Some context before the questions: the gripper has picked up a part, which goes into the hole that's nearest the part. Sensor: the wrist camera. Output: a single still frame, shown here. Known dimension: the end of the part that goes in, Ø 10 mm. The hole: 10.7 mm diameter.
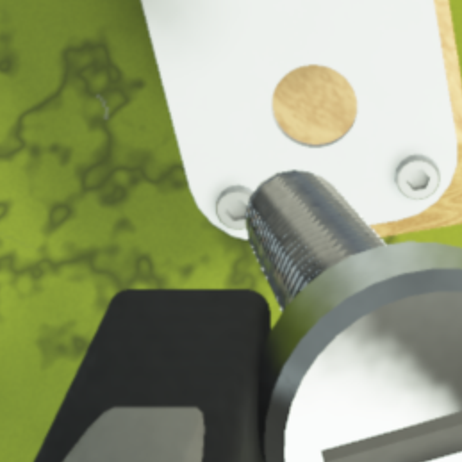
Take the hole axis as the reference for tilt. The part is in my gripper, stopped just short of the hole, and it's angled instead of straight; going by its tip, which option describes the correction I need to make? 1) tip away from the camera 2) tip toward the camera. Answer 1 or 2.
2

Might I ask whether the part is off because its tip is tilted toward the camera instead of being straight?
No

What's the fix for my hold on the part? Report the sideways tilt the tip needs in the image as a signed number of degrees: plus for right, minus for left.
11°

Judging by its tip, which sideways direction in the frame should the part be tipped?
Right

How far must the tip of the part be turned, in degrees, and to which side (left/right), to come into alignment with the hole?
11 degrees, right

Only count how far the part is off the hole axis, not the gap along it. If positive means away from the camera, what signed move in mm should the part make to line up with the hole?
-1 mm
